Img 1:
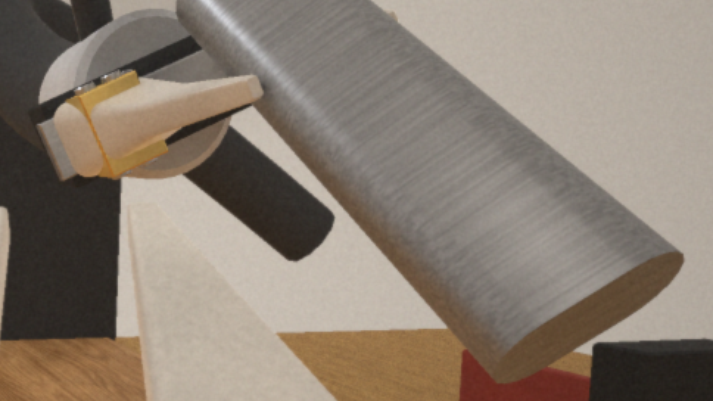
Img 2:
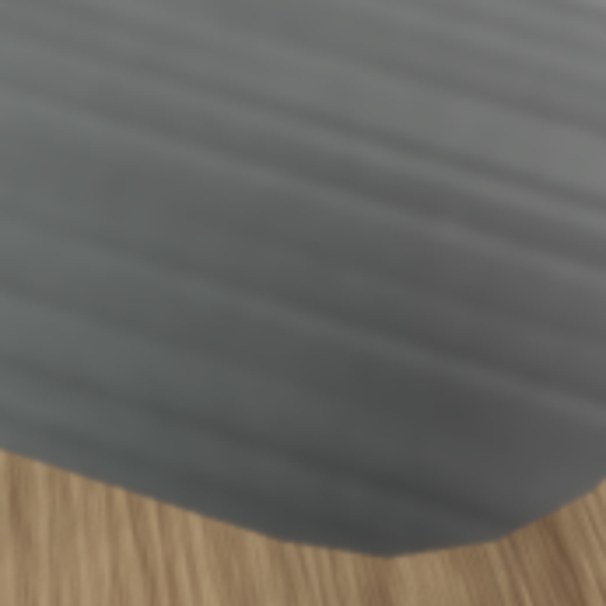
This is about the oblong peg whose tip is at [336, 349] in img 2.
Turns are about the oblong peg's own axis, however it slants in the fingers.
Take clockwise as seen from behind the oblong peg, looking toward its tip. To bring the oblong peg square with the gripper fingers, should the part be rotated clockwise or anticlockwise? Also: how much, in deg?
anticlockwise, 20°
